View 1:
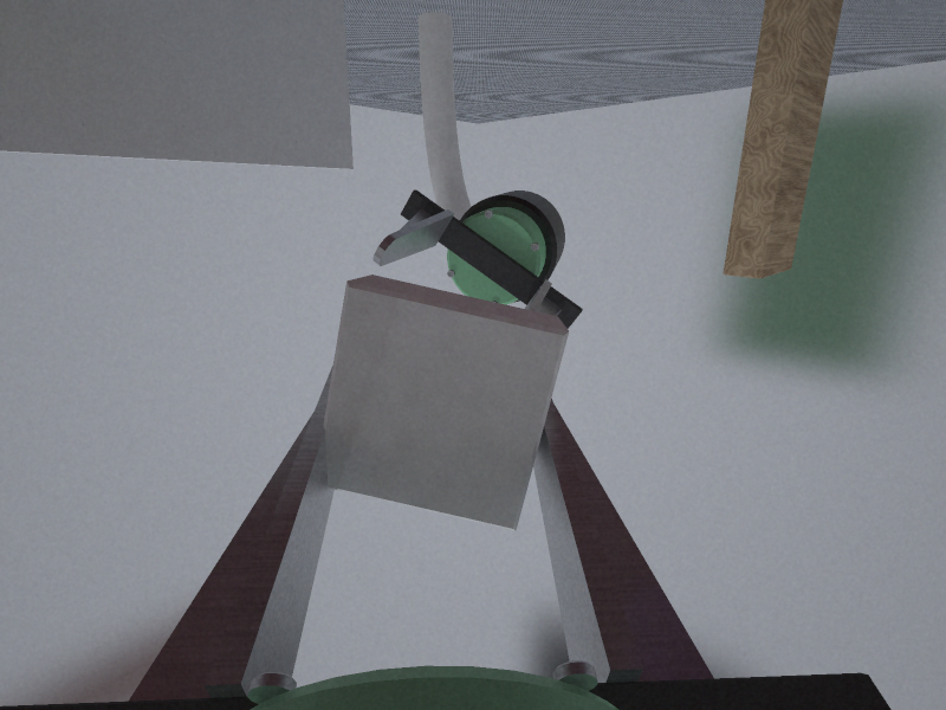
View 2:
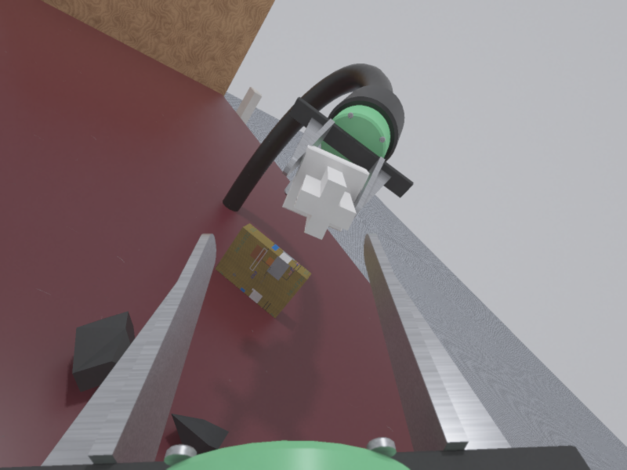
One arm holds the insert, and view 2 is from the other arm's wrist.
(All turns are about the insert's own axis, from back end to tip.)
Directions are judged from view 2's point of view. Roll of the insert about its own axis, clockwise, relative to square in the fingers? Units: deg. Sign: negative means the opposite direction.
-12
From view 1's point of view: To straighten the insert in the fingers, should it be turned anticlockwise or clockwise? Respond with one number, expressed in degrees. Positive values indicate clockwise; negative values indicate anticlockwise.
-12
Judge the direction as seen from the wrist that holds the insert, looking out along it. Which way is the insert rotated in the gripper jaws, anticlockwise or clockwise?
Clockwise
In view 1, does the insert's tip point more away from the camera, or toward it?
Away
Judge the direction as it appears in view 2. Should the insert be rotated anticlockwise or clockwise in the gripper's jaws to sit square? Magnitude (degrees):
Clockwise, 12 degrees
